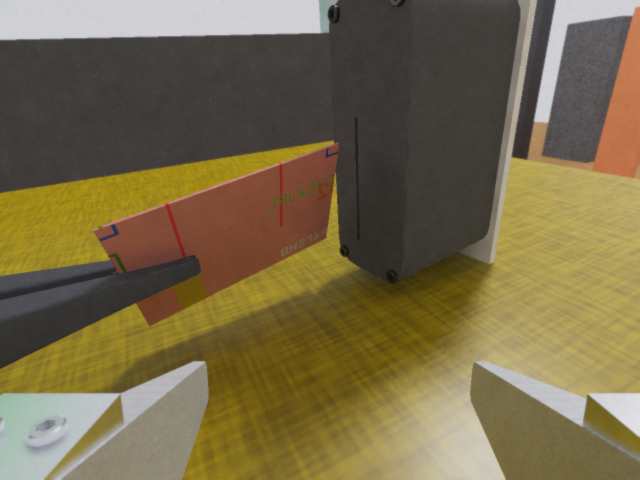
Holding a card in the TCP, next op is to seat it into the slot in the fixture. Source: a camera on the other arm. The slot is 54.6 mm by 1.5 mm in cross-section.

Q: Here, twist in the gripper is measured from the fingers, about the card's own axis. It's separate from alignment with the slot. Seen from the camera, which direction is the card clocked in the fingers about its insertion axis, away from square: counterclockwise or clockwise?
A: clockwise

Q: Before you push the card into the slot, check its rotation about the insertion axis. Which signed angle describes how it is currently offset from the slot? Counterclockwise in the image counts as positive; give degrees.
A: -24°

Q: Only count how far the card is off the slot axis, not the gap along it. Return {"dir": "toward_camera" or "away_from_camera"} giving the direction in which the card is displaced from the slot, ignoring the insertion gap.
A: {"dir": "away_from_camera"}

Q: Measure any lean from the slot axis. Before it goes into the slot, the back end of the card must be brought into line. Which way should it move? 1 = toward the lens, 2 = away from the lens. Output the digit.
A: 1

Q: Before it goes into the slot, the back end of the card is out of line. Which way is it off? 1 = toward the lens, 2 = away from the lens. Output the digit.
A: 2

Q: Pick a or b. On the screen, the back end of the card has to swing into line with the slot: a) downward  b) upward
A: b

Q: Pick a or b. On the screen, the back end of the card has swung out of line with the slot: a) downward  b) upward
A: a

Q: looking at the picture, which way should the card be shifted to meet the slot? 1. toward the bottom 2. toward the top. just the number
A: 2
